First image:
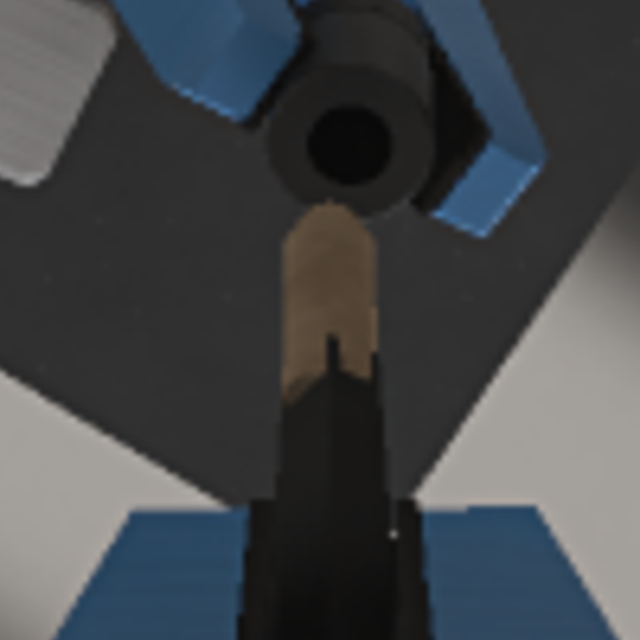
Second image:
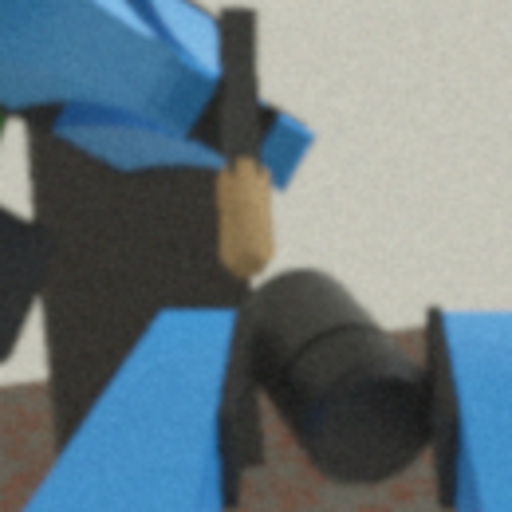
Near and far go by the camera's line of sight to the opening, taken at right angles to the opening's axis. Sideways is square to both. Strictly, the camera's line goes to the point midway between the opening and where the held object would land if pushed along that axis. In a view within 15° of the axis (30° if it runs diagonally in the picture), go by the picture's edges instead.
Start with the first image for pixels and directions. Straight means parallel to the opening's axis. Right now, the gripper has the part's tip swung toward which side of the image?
Left

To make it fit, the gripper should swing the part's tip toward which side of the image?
Right

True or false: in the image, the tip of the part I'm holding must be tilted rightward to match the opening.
True

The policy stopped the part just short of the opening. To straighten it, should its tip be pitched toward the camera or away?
Its tip should be pitched away from the camera.

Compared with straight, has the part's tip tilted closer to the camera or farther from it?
Closer to the camera.

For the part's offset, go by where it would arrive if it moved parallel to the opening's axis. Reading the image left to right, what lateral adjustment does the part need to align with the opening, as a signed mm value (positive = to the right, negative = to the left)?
+1.2 mm
